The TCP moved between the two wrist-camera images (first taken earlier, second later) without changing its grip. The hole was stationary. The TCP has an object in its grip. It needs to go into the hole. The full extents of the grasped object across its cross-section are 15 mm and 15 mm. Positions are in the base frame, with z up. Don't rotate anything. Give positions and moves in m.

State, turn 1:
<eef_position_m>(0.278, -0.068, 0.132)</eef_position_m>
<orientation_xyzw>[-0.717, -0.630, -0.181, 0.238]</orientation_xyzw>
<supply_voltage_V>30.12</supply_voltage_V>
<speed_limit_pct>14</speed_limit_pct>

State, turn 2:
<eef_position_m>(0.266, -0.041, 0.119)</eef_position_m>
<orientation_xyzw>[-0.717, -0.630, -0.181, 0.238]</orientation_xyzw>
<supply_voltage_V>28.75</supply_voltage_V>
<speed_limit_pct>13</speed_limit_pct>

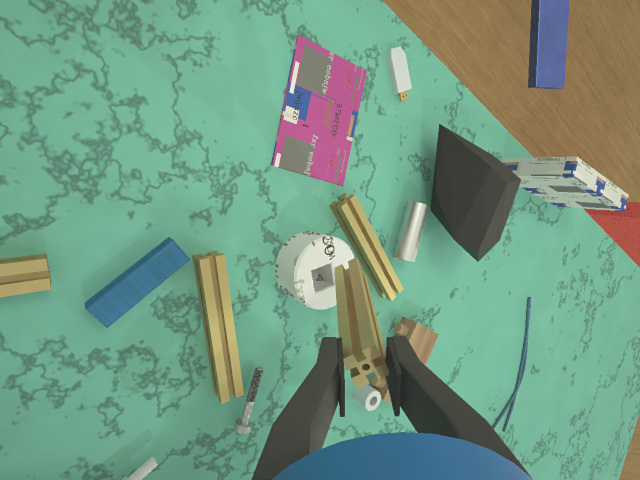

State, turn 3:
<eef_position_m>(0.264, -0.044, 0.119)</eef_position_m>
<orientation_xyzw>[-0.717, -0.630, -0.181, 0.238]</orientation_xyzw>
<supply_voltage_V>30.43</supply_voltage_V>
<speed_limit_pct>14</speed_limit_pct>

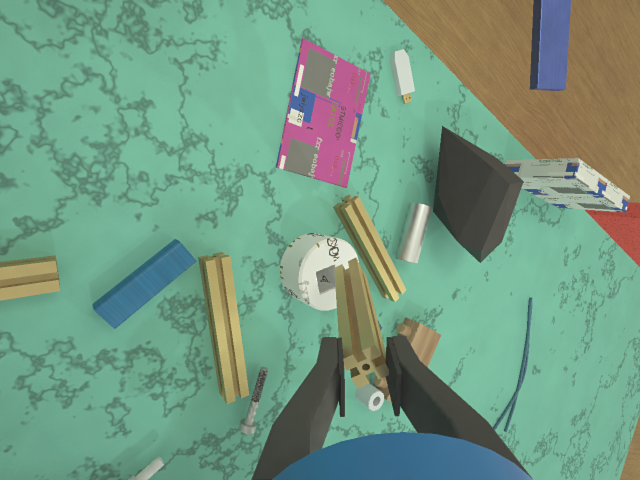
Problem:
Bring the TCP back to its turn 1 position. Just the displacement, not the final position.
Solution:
(0.014, -0.024, 0.013)
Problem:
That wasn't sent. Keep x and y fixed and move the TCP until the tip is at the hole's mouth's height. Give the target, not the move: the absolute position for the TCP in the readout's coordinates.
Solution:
(0.264, -0.044, 0.097)
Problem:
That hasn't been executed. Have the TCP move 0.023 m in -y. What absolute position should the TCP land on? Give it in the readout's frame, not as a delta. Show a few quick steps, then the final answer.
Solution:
Now at (0.264, -0.044, 0.119)
Move by (0.000, -0.023, 0.000)
x: 0.264 + 0.000 = 0.264
y: -0.044 - 0.023 = -0.067
z: 0.119 + 0.000 = 0.119
Answer: (0.264, -0.067, 0.119)
